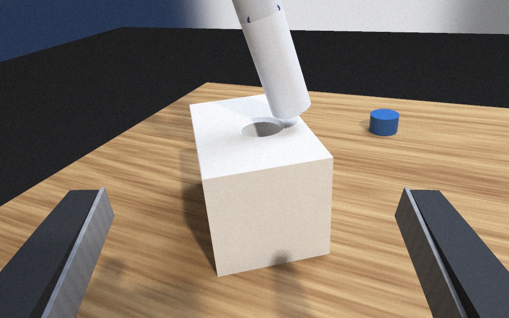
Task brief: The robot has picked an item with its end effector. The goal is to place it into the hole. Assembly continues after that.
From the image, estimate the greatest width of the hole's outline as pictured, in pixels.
40 px
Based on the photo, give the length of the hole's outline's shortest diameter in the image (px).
16 px
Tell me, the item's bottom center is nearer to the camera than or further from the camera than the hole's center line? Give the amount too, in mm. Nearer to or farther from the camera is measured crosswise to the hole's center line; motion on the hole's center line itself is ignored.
Nearer, 2.3 mm
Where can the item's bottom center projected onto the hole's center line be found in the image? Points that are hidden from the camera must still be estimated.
(259, 110)
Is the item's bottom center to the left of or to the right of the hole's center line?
Right
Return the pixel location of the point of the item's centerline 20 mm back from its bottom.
(279, 71)
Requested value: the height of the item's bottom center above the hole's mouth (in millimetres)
8.6 mm
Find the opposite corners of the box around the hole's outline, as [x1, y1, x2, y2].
[240, 118, 280, 135]
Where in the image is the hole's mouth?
(260, 126)
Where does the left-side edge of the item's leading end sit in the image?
(275, 115)
